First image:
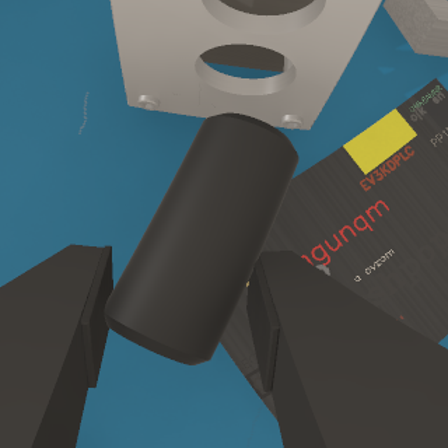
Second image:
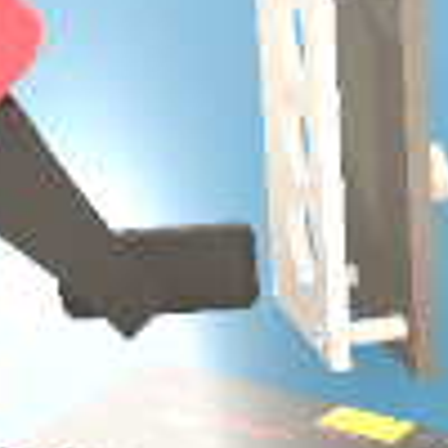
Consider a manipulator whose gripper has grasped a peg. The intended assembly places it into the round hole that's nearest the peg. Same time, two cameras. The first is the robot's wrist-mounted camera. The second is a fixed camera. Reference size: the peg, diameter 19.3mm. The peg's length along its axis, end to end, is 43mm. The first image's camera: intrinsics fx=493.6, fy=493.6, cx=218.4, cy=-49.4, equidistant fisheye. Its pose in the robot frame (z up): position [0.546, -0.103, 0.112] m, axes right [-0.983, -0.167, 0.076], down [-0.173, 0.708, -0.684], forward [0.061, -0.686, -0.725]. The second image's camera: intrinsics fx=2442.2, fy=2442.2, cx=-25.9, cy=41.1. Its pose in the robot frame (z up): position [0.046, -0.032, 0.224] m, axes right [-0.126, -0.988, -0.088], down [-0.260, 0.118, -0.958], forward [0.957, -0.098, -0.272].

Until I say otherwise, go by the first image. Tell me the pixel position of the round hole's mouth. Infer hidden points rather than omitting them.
(245, 72)
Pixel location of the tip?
(253, 134)
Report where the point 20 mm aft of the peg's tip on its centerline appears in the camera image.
(209, 229)
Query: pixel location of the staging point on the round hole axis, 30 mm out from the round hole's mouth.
(229, 224)
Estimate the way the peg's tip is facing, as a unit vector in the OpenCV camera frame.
[0.40, -0.66, 0.63]
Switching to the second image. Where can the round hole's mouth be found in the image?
(301, 237)
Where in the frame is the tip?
(256, 264)
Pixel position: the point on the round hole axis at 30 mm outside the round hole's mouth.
(169, 257)
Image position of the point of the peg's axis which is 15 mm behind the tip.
(188, 269)
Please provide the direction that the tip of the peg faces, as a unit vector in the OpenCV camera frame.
[0.99, -0.08, -0.15]
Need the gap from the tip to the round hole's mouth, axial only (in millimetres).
11
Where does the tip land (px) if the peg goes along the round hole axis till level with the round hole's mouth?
(306, 257)
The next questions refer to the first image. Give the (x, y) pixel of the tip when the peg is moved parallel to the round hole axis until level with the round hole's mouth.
(258, 82)
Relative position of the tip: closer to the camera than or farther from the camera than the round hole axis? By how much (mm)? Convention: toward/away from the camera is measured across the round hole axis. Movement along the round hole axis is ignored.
4 mm farther
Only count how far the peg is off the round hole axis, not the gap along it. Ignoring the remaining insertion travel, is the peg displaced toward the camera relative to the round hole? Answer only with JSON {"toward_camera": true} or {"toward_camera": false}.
{"toward_camera": false}
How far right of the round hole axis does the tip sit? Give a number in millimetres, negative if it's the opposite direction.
3
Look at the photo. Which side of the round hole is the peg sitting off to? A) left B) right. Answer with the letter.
B
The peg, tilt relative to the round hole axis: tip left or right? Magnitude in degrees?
17° right
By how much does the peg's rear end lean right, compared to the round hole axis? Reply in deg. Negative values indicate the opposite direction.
-17
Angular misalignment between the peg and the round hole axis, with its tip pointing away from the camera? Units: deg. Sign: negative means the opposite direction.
0
